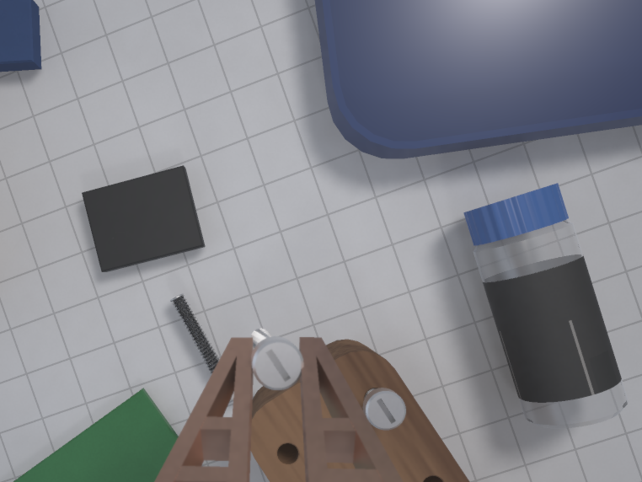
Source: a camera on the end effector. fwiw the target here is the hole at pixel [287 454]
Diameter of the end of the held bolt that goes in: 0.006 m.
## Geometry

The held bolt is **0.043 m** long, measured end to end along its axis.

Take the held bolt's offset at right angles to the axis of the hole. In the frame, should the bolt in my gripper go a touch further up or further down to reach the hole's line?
down
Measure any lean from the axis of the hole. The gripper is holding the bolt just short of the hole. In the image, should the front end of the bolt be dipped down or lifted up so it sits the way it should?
down
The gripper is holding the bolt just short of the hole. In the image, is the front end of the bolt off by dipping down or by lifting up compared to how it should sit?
up
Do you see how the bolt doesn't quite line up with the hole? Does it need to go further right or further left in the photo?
It needs to go further right.
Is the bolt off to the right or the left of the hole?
It's off to the left.
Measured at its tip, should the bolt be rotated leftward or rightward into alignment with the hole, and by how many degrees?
Rightward, 5°
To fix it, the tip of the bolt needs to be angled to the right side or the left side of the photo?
It needs to be angled to the right side.
